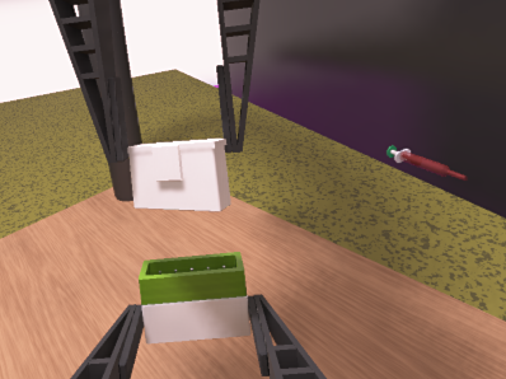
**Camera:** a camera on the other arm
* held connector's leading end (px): (180, 206)
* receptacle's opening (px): (191, 265)
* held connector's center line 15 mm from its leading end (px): (175, 160)
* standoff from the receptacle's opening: 27 mm
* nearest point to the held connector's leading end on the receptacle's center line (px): (183, 192)
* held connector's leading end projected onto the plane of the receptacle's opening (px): (189, 287)
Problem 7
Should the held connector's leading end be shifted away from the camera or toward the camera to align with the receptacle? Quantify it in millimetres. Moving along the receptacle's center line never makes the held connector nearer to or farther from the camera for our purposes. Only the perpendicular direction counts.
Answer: 14 mm away
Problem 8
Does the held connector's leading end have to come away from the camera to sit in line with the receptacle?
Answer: yes
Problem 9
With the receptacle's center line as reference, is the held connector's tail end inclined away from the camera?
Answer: yes
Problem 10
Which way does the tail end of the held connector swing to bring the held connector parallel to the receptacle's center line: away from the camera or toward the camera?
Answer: toward
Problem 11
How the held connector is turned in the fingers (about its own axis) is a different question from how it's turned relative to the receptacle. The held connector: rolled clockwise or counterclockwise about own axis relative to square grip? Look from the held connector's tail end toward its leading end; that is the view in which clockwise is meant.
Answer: clockwise
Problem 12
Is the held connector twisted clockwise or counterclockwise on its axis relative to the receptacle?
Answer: clockwise
